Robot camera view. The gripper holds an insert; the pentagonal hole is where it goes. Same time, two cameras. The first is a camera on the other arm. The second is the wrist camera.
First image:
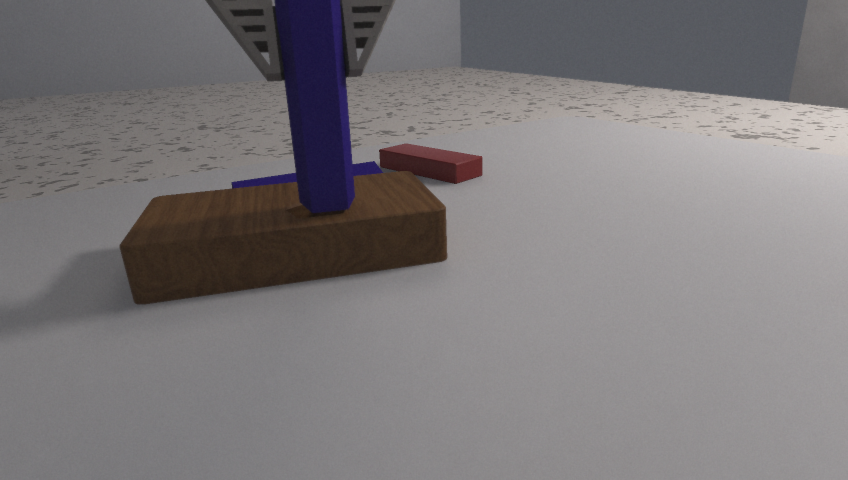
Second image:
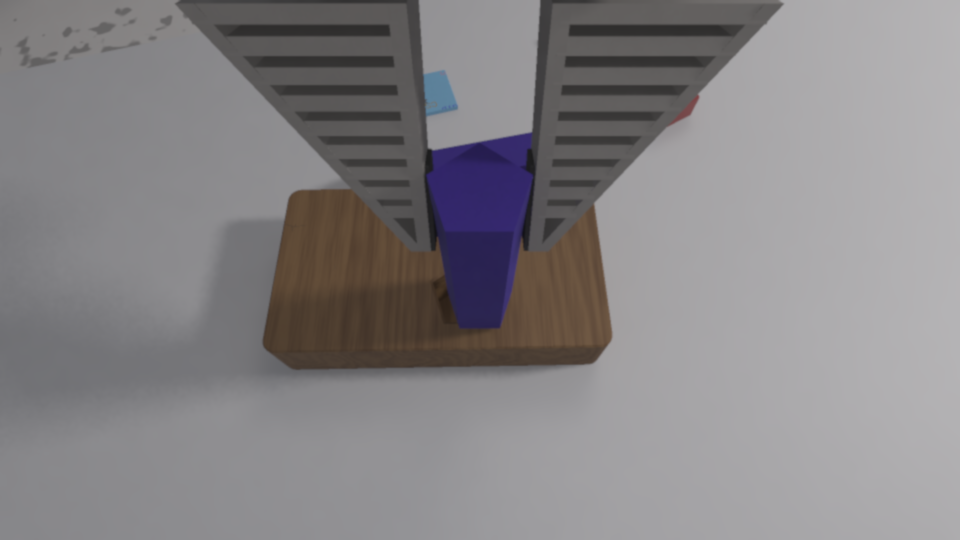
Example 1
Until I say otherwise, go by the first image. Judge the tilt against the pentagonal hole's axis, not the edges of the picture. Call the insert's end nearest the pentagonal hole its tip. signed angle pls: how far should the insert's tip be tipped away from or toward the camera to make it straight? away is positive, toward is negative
-5°
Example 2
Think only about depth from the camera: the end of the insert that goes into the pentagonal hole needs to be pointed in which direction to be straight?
Toward the camera
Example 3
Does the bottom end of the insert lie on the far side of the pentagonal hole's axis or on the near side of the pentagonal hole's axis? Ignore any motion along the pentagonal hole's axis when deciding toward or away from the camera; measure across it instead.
Near side
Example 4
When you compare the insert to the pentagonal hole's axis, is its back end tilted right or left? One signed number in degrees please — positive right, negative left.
+1
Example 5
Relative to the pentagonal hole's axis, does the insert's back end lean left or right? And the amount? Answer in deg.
1 degree right
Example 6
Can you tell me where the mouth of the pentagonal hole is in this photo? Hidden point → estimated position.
(318, 207)
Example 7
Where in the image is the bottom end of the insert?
(328, 202)
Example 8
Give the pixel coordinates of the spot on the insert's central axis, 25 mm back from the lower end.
(321, 136)
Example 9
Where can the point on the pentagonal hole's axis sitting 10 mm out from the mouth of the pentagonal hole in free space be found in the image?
(315, 181)
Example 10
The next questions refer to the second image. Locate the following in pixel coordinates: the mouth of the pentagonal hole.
(468, 291)
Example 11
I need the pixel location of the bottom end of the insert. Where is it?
(479, 301)
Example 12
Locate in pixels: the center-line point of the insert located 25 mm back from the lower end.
(479, 273)
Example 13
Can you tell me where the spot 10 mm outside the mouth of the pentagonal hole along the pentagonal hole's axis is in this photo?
(467, 278)
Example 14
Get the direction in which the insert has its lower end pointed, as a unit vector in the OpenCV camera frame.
[0.00, 0.37, 0.93]
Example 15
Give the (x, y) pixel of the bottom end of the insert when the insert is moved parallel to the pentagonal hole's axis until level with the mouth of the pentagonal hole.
(479, 305)
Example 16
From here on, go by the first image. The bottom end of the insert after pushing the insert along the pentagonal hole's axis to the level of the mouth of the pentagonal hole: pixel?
(329, 209)
